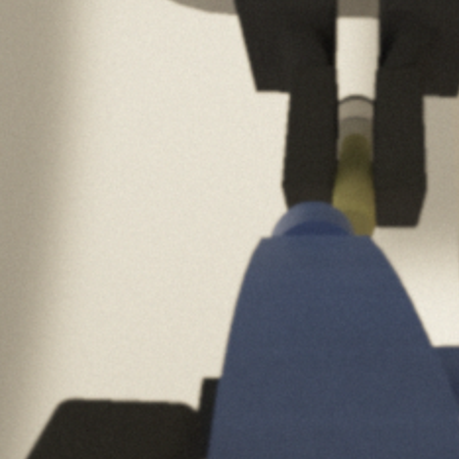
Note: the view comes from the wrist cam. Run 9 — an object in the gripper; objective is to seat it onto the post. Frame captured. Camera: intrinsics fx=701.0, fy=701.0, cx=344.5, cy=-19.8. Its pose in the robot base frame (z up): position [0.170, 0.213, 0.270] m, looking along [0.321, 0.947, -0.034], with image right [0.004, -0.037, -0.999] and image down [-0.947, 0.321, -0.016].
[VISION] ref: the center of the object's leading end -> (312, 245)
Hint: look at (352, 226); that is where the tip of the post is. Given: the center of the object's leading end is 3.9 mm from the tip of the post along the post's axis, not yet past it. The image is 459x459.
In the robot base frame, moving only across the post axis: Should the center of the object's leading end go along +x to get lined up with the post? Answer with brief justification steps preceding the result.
Move right ≈ 5.1 mm, along [-0.11, -0.02, -0.99]
Move farther from the camera ≈ -1.9 mm, along [-0.95, 0.30, 0.10]
x: 5.1 × -0.11 + -1.9 × -0.95 = 1.2 mm
Answer: Yes
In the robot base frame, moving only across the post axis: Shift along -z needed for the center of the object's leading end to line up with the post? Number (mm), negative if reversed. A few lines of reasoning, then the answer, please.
Move right ≈ 5.1 mm, along [-0.11, -0.02, -0.99]
Move farther from the camera ≈ -1.9 mm, along [-0.95, 0.30, 0.10]
z: 5.1 × -0.99 + -1.9 × 0.1 = -5.2 mm
Answer: +5.2
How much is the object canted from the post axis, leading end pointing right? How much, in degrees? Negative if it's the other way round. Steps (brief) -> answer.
Leading end at (312, 245)
30 mm back along its center line: (324, 362)
If it were straight, that would be at (290, 363)
The difference has a component of 33.8 px right
At about 11.09 px/mm, that's 33.8 / 11.09 = 3.0 mm
Its back end leans asin(3.0 / 30) = 6° that way, so its leading end points left
Answer: -6
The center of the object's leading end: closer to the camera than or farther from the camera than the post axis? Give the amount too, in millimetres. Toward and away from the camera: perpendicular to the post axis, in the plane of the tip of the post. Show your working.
Leading end at (312, 245), post at (352, 226)
Gap along the axis ≈ 3.9 mm
Pushed straight on, it lands at (314, 235)
Its miss has a component of 13.5 px farther from the camera
Scale that way ≈ 7.28 px/mm
Offset = 13.5 / 7.28 = 1.9 mm
Answer: Farther, 1.9 mm
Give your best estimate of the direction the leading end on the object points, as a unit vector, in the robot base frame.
[0.30, 0.95, 0.05]
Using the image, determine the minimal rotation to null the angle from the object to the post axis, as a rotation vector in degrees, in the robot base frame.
[-6, 2, 0]
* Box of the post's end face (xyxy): [335, 209, 369, 243]
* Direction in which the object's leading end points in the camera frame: [-0.08, 0.02, 1.00]
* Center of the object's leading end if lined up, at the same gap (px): (352, 236)
